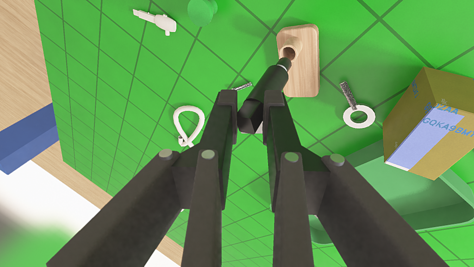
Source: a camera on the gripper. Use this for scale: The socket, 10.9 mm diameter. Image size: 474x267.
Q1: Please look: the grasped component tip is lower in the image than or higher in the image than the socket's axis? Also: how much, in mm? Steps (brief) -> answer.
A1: Tip at [285, 63], socket at [287, 54]
Gap along the axis ≈ 14.0 mm
Pushed straight in, it lands at [290, 55]
Its miss has a component of 0.8 px toward the bottom of the picture
Scale that way ≈ 1.3 px/mm
Offset = 0.8 / 1.3 = 0.6 mm
Final answer: lower, 0.6 mm

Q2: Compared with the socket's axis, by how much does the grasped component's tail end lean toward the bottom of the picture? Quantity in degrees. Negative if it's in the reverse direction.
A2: 8

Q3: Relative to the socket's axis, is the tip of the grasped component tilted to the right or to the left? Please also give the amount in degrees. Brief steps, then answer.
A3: Tip at [285, 63]
50 mm back along its center line: [256, 107]
If it were straight, that would be at [262, 99]
The difference has a component of 5.7 px to the left
At about 1.68 px/mm, that's 5.7 / 1.68 = 3.4 mm
Its tail end leans asin(3.4 / 50) = 4° that way, so its tip points to the right
Final answer: right, 4°

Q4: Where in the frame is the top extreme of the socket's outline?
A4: [289, 47]

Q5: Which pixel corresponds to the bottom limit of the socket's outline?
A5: [286, 61]

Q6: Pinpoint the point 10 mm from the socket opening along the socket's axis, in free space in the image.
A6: [284, 59]

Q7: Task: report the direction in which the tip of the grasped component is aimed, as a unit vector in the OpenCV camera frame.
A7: [0.47, -0.69, 0.55]

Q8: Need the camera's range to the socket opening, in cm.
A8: 18.6 cm

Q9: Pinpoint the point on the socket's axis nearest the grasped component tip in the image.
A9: [282, 61]
